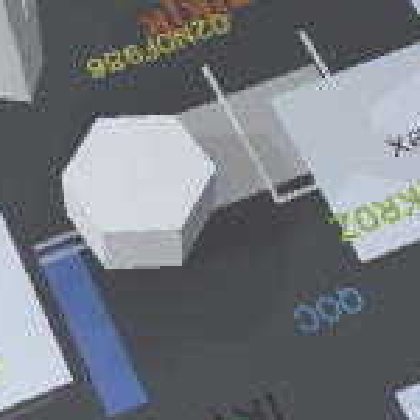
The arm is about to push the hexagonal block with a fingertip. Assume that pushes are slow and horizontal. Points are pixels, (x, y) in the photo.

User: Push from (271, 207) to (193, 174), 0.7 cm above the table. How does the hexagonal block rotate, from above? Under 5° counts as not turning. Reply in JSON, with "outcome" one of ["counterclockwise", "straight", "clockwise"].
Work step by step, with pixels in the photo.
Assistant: In the photo, it goes mostly left.
The center of mass is at (139, 191). Projected to the push's height, it's at (140, 200).
The push's line passes above the center of mass.
Pushing left, above the center of mass, turns it counterclockwise.
Answer: {"outcome": "counterclockwise"}
